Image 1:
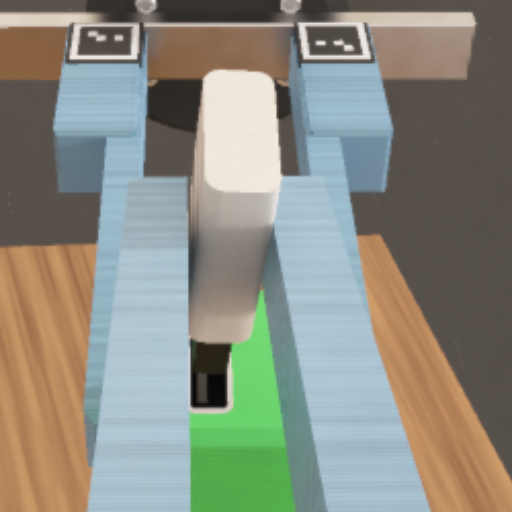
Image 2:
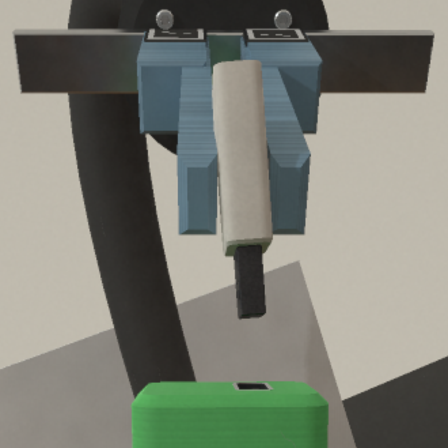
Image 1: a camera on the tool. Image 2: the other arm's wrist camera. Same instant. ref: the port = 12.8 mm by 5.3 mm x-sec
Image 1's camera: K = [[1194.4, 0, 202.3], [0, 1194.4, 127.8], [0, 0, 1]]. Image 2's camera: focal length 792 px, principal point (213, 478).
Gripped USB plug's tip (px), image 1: (209, 335)
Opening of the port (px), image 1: (208, 370)
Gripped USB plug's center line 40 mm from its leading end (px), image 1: (240, 135)
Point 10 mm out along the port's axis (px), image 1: (209, 328)
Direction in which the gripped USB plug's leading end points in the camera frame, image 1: [-0.08, 0.68, 0.73]
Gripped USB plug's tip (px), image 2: (251, 316)
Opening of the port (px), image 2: (252, 386)
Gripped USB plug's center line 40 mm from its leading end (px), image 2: (235, 86)
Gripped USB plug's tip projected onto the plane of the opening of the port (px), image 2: (251, 384)
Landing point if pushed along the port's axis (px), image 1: (208, 388)
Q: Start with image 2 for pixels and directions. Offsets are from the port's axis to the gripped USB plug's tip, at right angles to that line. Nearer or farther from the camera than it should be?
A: farther
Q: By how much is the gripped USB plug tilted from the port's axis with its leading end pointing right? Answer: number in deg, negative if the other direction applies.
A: 4
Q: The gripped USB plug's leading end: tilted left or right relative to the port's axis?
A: Right
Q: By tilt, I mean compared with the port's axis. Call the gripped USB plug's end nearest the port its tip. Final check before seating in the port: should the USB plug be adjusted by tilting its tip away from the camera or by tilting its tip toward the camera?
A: It should be adjusted by tilting its tip 3° away from the camera.
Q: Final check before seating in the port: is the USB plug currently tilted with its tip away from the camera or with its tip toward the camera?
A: It is tilted with its tip 3° toward the camera.
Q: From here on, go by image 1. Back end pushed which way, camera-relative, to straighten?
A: Away from the camera.
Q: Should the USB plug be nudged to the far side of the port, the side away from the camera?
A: Yes
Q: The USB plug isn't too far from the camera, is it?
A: No, it isn't.
